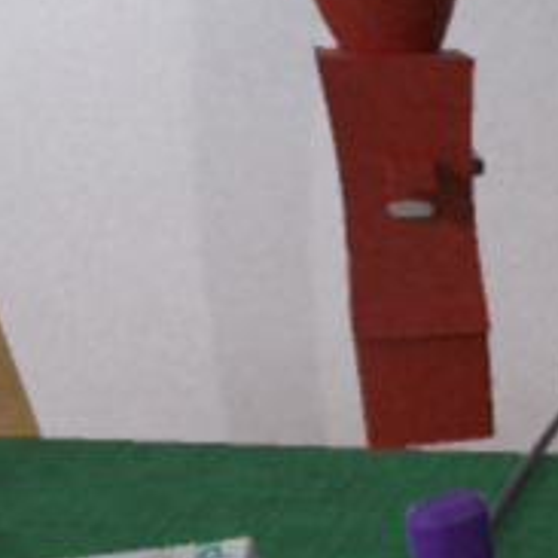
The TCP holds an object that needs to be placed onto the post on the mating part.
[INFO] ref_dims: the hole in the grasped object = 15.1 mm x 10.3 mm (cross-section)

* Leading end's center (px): [428, 426]
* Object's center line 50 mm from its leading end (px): [396, 108]
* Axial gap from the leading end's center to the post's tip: 13.5 mm
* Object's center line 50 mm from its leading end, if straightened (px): [381, 109]
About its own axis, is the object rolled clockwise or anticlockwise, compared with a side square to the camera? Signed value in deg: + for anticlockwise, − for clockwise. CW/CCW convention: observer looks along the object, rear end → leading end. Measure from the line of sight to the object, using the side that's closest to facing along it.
4
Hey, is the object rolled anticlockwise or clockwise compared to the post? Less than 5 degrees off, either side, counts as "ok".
Clockwise
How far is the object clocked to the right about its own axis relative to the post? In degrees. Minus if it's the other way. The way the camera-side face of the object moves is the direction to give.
-16
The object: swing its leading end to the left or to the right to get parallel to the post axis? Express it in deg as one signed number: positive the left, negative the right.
-2
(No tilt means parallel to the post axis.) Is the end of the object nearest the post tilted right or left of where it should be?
left
